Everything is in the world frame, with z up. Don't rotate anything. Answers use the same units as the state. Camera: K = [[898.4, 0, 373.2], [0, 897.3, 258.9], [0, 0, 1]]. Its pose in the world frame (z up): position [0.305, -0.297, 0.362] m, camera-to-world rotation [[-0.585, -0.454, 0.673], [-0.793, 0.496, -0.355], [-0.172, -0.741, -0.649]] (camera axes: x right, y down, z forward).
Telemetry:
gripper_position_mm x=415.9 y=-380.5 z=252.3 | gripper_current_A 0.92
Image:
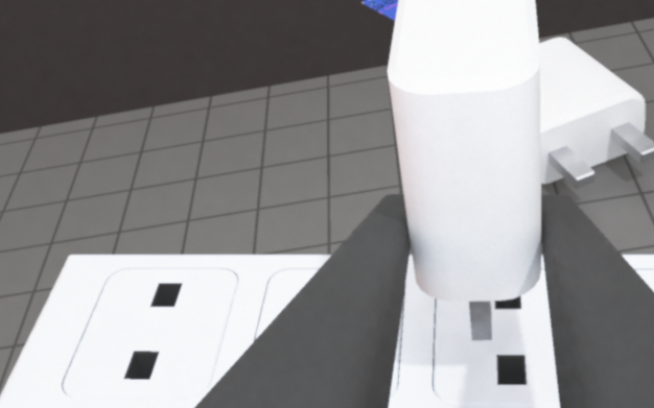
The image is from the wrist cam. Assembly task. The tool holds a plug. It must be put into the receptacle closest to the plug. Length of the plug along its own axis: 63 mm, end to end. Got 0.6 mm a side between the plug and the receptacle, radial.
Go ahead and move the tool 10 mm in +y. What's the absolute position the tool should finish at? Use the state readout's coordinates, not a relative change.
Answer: x=415.9 y=-370.5 z=252.3
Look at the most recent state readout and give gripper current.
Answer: 0.92 A
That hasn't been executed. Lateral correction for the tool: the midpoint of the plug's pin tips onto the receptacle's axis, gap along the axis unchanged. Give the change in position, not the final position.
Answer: x=-3.8 y=-4.7 z=-0.6
